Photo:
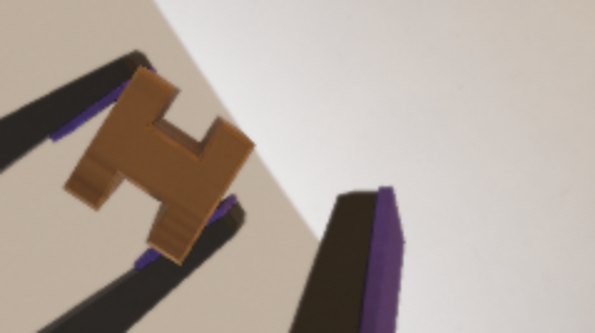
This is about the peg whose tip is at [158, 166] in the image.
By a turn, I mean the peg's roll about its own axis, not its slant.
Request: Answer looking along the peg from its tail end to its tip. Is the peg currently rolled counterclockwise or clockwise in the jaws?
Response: Clockwise

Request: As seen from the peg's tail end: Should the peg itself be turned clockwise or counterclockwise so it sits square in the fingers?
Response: Counterclockwise

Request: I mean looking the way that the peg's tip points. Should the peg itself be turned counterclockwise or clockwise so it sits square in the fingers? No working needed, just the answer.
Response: Counterclockwise

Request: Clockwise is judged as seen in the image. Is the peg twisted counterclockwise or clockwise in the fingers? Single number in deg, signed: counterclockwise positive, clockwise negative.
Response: 24
